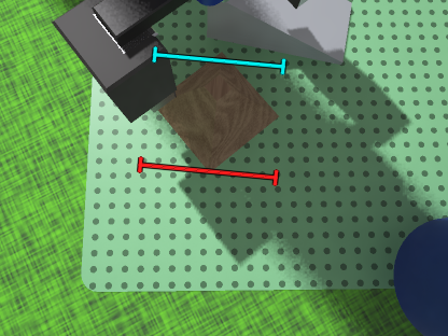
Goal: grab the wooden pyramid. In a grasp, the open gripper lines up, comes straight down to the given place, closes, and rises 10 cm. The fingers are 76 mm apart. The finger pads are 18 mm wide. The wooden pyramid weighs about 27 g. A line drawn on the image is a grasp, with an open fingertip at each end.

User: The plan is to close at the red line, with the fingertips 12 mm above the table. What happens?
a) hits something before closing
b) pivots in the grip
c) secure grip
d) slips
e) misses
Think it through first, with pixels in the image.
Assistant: Open fingertips: (140, 164) and (275, 177)
Way in: clear.
Between the pads: nothing. They close 3 mm short of it.
Answer: e
